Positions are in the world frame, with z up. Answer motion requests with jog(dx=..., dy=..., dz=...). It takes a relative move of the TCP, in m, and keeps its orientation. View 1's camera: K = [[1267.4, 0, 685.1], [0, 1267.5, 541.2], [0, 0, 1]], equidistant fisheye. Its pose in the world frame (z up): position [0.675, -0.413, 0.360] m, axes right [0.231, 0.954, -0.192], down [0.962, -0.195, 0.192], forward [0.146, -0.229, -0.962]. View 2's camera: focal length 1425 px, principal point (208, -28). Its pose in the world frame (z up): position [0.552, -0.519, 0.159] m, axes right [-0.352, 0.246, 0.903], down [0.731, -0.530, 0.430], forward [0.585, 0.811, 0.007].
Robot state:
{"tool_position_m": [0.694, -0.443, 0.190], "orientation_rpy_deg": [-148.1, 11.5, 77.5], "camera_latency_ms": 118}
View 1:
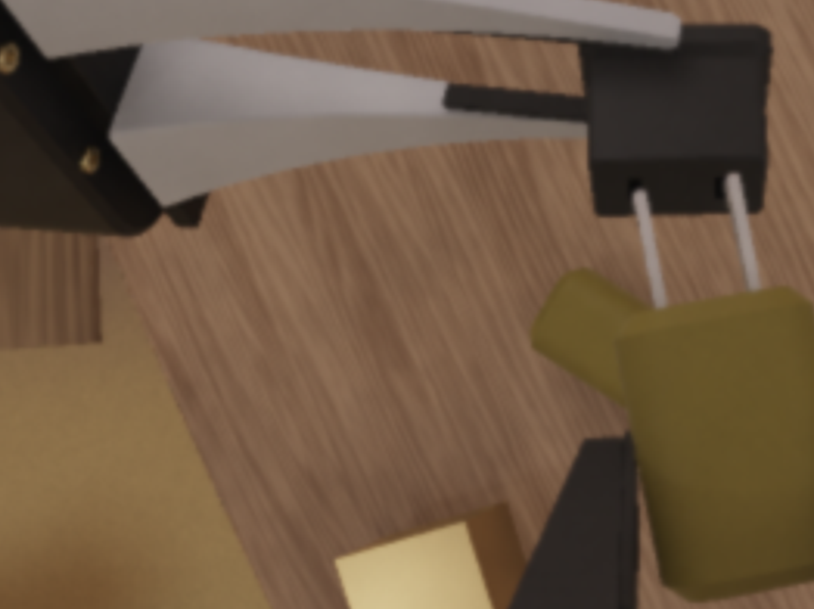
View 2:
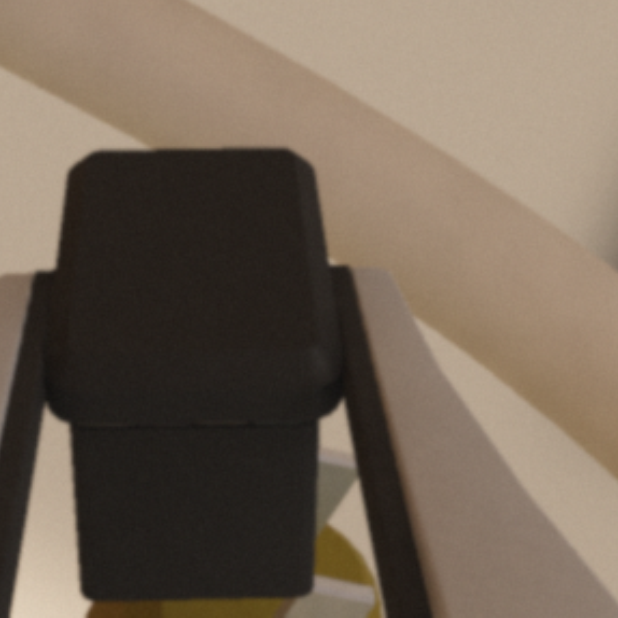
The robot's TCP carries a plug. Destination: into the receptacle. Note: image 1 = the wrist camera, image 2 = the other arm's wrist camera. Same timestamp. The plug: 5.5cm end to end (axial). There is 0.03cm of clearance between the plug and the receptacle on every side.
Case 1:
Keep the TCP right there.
jog(dx=0.000, dy=0.000, dz=0.000)
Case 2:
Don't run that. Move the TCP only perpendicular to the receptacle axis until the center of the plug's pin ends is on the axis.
jog(dx=0.004, dy=-0.004, dz=-0.011)
